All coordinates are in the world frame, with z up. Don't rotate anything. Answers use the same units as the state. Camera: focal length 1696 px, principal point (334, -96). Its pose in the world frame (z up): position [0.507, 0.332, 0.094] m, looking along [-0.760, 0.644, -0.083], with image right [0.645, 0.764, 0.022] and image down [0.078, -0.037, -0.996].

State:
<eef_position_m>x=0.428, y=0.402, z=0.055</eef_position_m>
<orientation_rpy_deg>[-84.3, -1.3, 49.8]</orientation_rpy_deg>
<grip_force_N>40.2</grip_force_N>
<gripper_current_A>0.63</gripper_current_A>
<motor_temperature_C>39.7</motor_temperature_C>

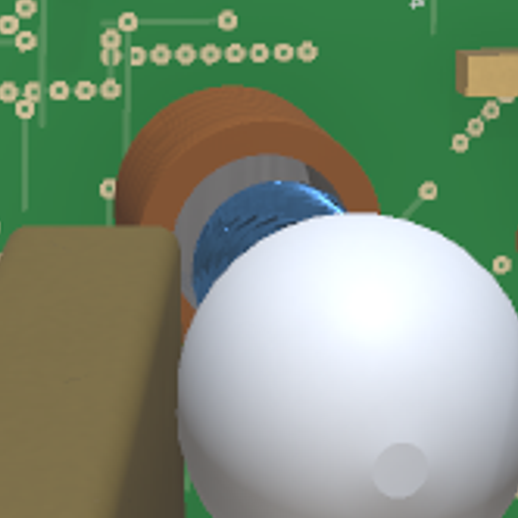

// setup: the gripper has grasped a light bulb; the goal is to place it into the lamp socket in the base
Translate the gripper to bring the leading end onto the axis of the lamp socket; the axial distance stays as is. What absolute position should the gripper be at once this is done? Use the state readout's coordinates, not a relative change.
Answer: x=0.428, y=0.402, z=0.055

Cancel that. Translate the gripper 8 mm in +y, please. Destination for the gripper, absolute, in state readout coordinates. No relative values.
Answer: x=0.428, y=0.410, z=0.055
